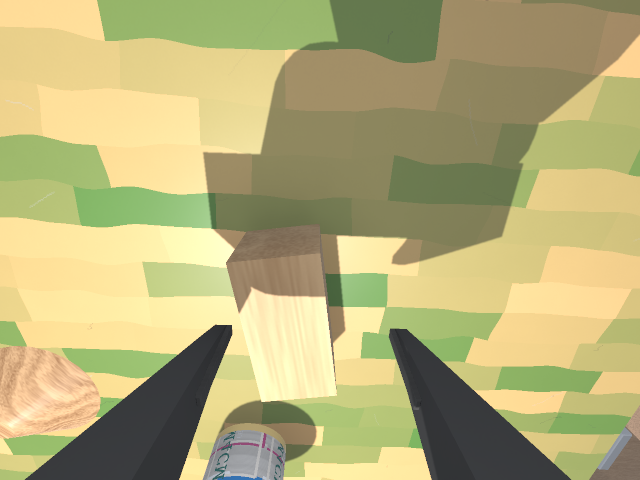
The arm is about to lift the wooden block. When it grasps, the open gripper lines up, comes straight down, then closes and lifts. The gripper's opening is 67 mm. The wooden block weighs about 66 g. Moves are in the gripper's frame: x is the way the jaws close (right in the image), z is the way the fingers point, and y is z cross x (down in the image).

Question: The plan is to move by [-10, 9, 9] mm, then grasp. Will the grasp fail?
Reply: No
